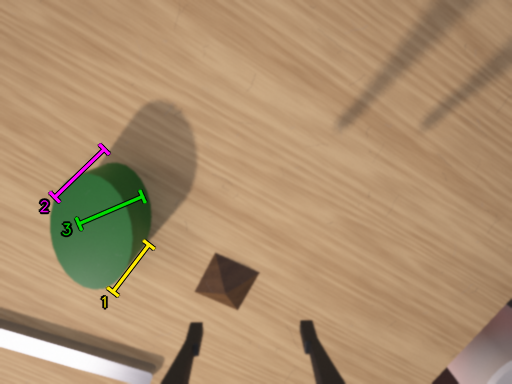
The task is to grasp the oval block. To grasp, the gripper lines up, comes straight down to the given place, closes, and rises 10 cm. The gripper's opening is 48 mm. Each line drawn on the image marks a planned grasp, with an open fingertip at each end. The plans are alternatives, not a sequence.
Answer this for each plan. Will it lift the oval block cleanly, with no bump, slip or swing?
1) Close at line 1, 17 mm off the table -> No.
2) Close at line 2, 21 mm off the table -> No.
